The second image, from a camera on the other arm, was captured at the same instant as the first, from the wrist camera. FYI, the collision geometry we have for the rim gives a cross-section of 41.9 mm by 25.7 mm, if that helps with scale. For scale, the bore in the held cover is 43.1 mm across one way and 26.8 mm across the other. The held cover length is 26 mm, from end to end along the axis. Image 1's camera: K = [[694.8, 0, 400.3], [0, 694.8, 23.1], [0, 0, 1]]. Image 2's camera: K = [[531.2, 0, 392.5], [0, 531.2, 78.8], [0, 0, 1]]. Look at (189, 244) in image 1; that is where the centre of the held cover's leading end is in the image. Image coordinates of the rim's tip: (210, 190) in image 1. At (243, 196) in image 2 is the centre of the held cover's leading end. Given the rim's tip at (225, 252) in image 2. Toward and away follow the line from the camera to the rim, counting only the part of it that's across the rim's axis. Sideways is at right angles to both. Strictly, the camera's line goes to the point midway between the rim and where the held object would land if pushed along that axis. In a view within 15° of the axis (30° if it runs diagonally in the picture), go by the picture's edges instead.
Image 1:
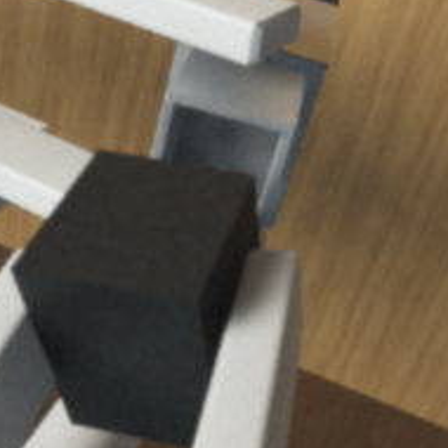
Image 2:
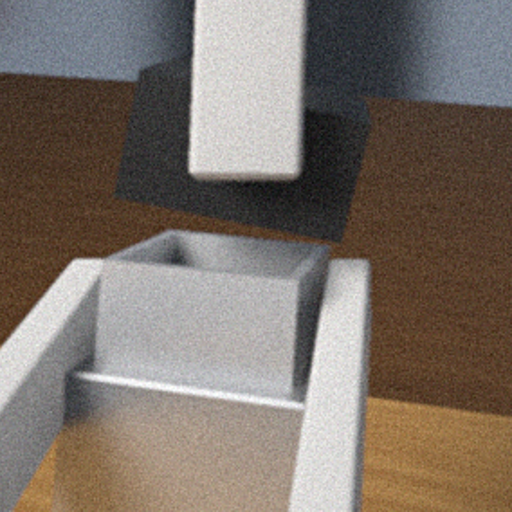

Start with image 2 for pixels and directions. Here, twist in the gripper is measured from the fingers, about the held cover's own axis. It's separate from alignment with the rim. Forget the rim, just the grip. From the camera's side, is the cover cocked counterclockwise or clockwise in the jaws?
clockwise
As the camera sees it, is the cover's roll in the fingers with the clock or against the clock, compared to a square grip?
with the clock
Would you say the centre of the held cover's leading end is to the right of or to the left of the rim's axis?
Right
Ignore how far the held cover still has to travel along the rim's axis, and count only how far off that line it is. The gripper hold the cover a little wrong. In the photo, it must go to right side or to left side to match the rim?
Left side
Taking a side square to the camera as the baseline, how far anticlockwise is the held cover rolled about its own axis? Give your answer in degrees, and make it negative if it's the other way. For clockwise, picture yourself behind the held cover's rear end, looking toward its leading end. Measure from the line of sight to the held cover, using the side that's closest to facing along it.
-5
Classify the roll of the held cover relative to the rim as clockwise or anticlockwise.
Anticlockwise
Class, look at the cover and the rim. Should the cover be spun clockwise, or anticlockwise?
clockwise
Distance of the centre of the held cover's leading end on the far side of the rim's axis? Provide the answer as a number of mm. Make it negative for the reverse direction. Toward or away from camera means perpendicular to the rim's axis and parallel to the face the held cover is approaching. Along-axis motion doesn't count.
-1.5
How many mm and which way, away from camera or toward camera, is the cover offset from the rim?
1.5 mm toward the camera.
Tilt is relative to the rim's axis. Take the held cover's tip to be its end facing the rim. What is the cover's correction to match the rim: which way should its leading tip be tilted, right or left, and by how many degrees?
Right, 9 degrees
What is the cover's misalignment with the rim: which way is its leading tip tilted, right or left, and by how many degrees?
Left, 9 degrees
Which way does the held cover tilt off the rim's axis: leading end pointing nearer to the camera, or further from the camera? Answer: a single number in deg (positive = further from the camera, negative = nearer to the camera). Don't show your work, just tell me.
11
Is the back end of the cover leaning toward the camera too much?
Yes
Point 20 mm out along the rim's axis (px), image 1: (184, 258)
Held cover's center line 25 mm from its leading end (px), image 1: (128, 366)
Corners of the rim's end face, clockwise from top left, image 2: (102, 259), (170, 230), (330, 245), (298, 281)
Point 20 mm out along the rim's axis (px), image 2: (231, 163)
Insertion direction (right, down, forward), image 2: [-0.06, 1.00, -0.03]
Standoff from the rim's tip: 12.8 mm
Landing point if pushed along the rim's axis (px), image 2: (239, 254)
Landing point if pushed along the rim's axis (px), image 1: (205, 201)
